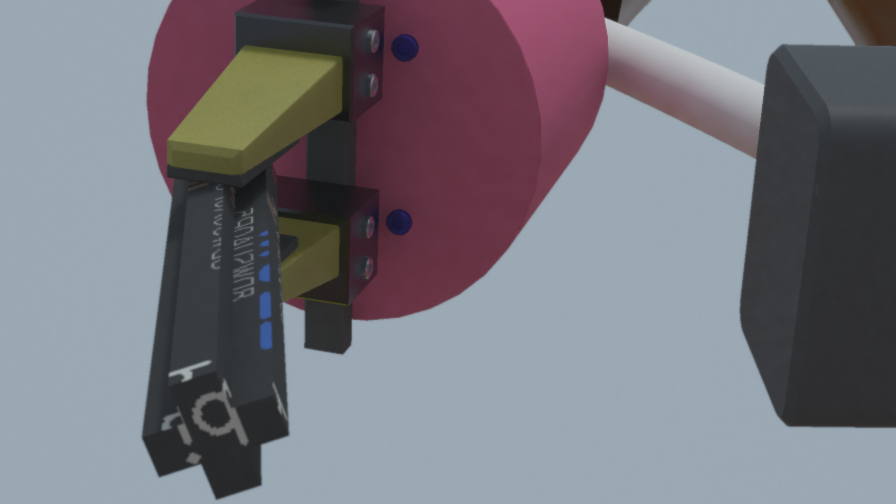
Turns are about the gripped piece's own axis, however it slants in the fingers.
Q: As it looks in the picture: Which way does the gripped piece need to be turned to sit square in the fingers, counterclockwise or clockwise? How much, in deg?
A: Clockwise, 19 deg
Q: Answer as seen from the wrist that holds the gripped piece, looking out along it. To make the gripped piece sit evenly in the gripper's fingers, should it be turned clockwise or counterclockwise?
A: Counterclockwise
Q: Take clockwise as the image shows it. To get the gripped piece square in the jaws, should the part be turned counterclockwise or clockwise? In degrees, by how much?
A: Clockwise, 19 deg
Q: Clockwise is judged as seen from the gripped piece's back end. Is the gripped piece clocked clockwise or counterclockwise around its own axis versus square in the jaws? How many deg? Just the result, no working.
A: Clockwise, 19 deg
